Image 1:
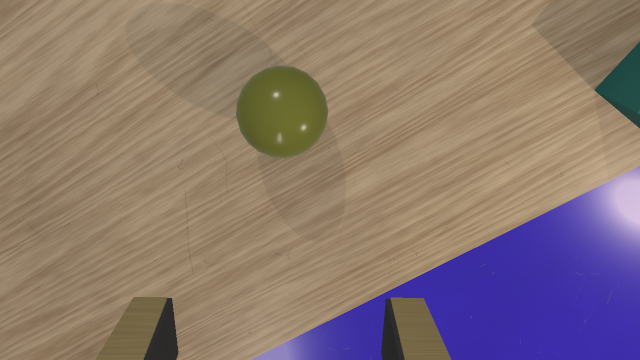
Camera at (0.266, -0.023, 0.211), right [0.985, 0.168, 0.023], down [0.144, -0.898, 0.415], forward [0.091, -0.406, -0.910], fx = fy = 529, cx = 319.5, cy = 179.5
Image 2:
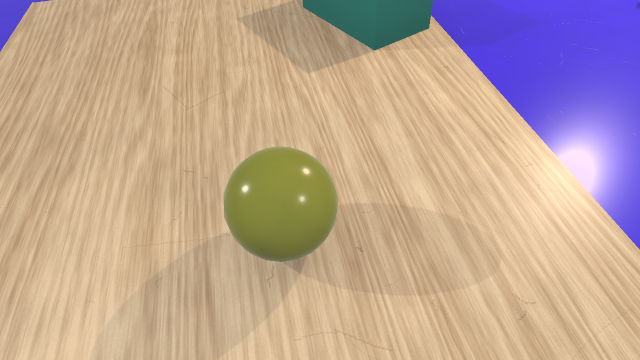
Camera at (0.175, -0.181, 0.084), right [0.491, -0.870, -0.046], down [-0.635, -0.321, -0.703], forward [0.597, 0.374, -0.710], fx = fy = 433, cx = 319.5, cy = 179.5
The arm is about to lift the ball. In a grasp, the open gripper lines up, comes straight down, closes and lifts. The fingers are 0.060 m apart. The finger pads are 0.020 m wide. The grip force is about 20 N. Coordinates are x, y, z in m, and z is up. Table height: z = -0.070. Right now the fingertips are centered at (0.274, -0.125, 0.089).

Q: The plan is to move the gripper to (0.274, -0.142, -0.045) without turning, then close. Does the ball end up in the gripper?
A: No.

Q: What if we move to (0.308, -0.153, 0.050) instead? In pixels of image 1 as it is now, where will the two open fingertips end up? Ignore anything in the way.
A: (284, 325) and (439, 325)

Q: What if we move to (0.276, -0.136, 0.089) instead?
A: (178, 355) and (380, 354)

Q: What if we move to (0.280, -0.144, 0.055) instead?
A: (209, 306) and (375, 307)
